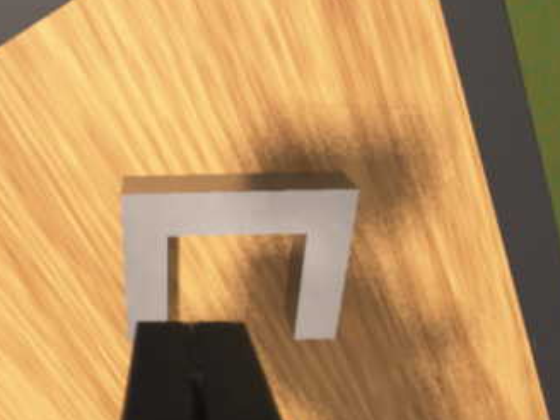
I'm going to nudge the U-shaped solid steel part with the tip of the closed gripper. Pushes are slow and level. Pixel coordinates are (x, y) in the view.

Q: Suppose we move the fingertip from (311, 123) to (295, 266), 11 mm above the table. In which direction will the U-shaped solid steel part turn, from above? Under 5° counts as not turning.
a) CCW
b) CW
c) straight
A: b
